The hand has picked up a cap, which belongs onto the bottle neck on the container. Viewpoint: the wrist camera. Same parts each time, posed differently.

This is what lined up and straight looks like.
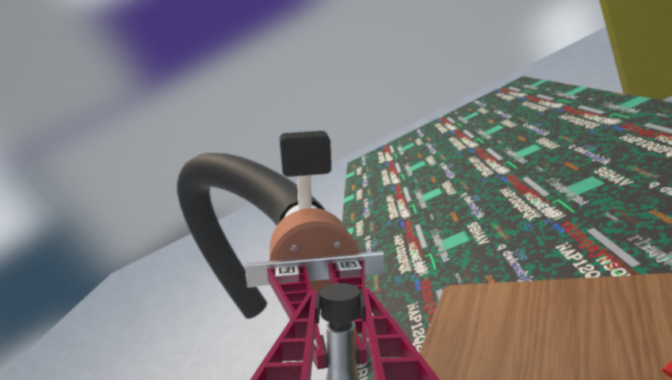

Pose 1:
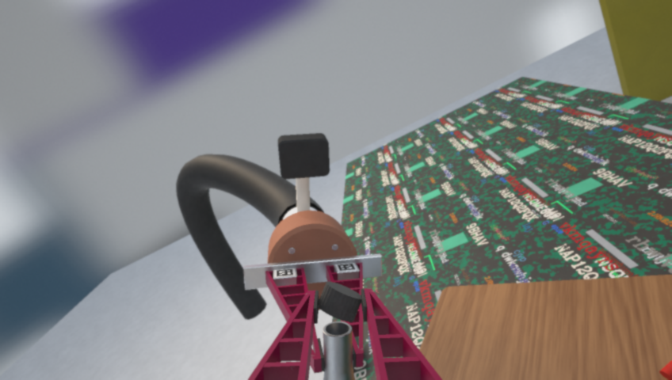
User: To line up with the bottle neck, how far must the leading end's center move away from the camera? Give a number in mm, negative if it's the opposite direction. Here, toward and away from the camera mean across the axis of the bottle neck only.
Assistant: +1.7
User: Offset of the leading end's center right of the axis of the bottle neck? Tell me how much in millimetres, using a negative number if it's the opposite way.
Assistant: -0.7
